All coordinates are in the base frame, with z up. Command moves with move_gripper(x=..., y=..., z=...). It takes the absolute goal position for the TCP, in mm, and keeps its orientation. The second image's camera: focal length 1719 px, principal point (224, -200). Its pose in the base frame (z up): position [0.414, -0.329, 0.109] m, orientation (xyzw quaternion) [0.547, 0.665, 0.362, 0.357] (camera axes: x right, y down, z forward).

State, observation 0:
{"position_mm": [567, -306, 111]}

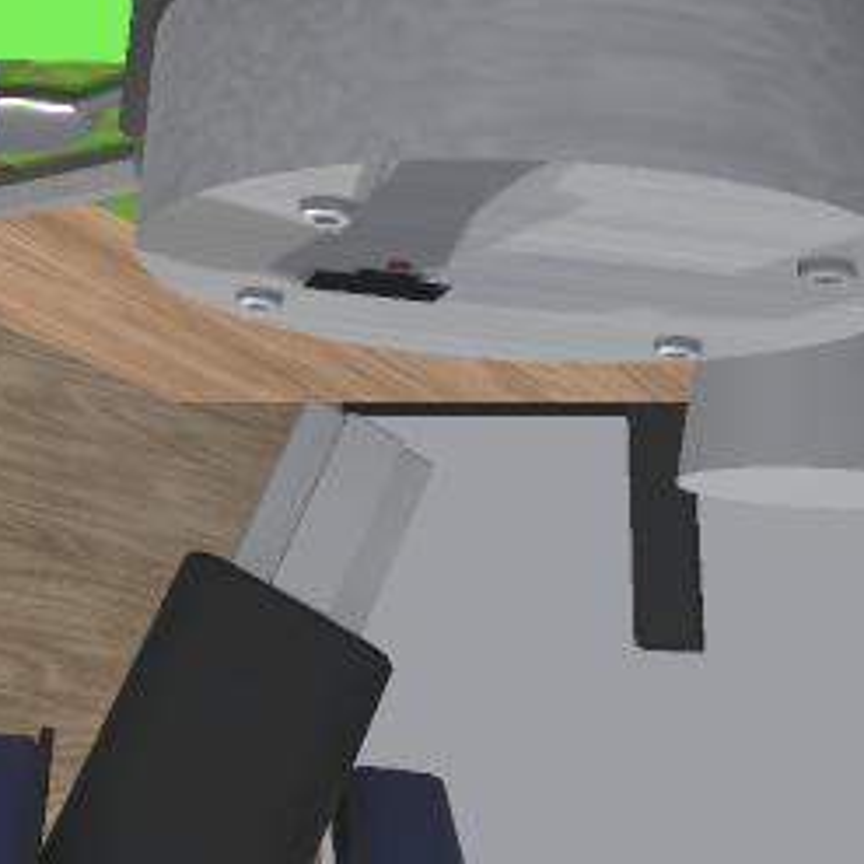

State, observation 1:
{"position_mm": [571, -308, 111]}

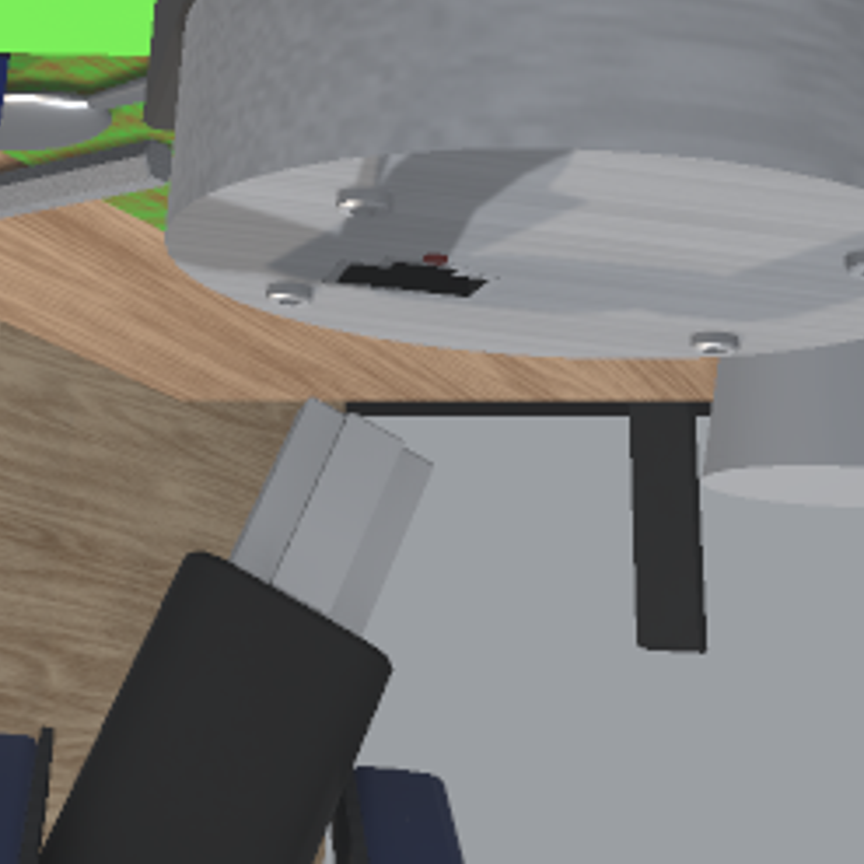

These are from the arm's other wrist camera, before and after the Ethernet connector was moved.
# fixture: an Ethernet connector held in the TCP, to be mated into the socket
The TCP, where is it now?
[571, -308, 111]
